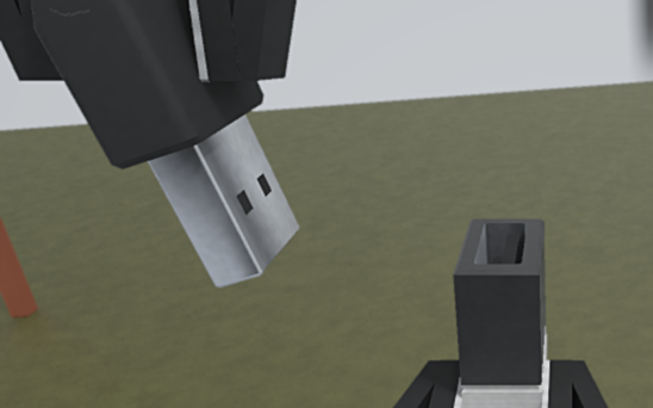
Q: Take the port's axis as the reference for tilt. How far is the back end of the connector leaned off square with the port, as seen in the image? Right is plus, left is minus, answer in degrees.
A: -17°

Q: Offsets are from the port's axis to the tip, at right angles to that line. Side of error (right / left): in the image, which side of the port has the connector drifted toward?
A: Left

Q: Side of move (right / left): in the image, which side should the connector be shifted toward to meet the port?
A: Right

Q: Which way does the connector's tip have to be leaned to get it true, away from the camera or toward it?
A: Away

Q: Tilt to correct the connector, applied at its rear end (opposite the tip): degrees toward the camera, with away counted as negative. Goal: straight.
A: 4°

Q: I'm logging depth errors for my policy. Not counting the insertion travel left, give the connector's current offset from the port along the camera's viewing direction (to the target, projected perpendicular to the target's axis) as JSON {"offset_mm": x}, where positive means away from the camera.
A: {"offset_mm": -7.2}
